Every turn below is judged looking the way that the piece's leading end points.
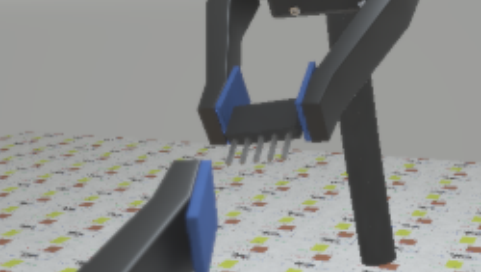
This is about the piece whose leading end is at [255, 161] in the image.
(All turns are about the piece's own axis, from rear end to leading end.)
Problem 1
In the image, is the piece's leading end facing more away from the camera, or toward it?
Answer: toward
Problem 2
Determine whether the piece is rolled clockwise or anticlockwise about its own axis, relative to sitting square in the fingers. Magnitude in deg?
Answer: clockwise, 5°
